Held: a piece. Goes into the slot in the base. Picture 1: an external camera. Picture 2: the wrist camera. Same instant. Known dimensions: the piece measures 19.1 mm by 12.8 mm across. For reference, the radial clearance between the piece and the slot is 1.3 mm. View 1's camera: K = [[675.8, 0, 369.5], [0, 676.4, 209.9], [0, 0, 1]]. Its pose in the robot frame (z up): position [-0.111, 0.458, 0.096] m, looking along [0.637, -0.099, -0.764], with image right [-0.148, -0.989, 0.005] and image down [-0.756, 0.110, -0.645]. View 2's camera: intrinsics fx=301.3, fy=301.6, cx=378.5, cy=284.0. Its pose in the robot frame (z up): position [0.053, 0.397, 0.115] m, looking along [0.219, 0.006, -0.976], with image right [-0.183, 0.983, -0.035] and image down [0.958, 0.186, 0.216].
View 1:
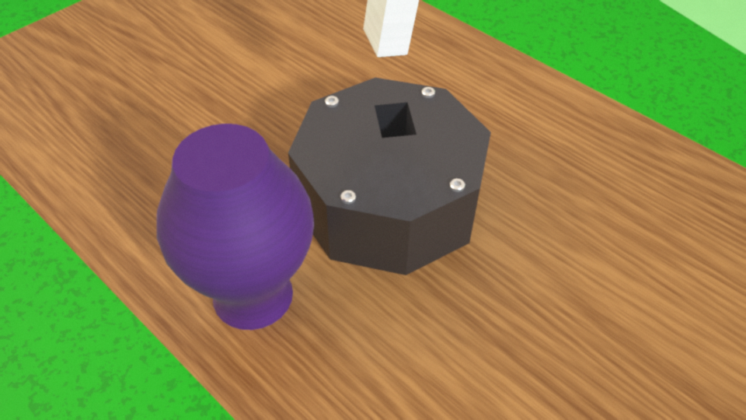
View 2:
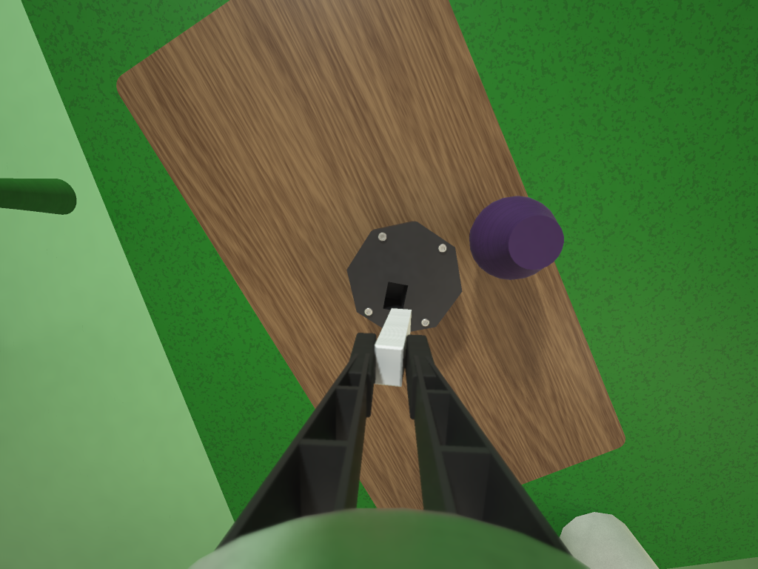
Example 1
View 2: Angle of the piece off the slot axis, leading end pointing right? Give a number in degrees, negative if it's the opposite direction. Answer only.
7.1
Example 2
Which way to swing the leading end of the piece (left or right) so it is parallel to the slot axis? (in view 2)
Left
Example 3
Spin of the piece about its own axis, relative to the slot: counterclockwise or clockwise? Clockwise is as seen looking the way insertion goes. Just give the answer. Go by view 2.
Counterclockwise
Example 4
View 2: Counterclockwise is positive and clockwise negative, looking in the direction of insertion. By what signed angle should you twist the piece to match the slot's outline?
-9.0°
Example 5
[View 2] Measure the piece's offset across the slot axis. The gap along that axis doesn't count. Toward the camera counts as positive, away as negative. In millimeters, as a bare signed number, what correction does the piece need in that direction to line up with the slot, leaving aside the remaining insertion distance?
7.8
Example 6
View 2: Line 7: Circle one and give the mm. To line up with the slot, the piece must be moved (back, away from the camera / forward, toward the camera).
Forward, toward the camera, 7.8 mm
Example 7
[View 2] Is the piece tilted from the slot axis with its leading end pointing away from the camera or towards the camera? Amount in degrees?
Away, 2.3°
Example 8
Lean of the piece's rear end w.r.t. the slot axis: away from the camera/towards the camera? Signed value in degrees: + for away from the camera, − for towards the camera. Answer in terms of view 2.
-2.3
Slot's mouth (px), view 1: (395, 119)
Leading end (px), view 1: (384, 43)
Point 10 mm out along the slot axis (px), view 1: (395, 102)
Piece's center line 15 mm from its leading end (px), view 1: (390, 11)
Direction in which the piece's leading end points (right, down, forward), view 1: [-0.13, 0.65, 0.75]
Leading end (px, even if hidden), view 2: (400, 322)
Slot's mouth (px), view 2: (395, 297)
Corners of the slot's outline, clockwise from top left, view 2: (388, 281), (408, 285), (402, 312), (382, 308)
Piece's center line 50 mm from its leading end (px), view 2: (391, 354)
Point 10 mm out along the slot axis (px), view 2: (395, 300)
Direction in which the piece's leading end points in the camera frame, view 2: [0.16, -0.19, 0.97]
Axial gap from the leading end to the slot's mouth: 36.5 mm
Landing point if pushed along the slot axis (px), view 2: (399, 306)
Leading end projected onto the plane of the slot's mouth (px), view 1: (382, 110)
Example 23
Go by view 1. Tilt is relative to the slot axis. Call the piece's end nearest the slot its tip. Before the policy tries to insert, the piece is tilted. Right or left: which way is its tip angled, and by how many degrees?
Left, 7.4 degrees
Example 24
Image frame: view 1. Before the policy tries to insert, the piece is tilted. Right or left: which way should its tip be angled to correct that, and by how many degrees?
Right, 7.4 degrees
